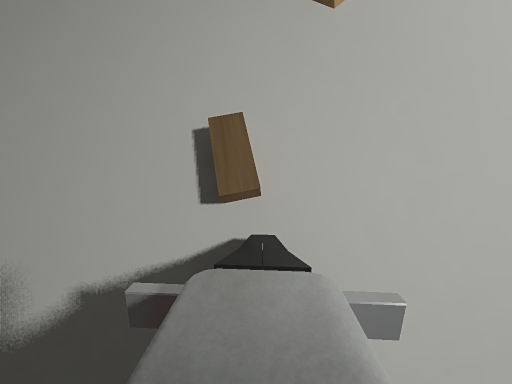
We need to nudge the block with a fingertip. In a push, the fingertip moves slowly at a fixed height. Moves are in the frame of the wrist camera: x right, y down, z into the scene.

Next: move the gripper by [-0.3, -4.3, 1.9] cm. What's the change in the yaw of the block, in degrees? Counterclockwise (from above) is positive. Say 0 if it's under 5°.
9

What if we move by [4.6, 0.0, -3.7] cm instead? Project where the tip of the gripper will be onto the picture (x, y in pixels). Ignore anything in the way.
[372, 270]
